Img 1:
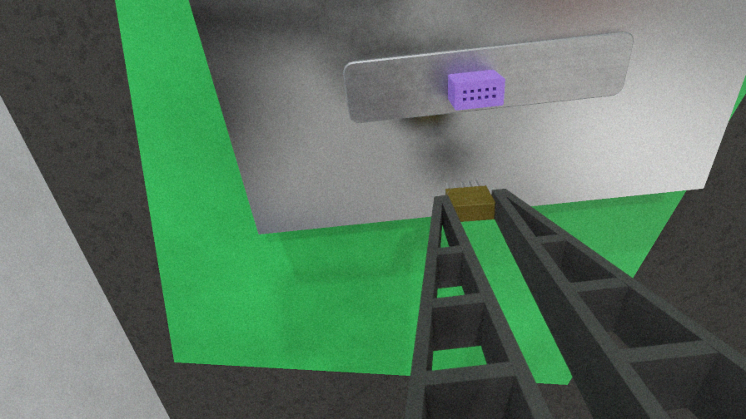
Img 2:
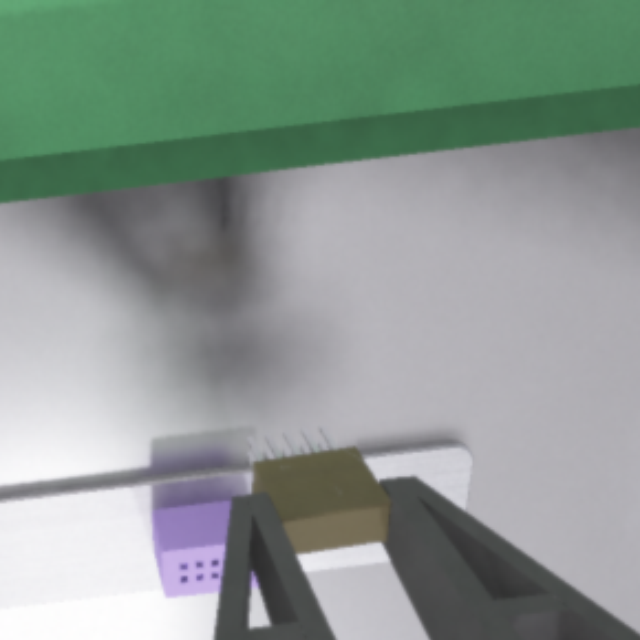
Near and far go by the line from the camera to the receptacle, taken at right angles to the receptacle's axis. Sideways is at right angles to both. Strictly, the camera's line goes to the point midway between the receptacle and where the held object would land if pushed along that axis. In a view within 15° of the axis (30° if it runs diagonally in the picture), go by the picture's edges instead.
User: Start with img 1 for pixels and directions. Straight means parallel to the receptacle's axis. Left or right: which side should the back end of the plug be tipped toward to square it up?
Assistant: Right
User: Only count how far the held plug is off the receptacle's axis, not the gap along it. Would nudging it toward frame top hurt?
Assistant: No
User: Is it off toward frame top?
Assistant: No
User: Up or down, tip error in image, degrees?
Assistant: Down 3°
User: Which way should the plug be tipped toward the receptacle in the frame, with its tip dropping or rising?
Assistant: rising
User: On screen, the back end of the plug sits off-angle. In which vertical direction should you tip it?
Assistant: Down
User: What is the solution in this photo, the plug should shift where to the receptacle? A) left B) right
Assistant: B
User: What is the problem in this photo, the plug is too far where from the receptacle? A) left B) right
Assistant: A
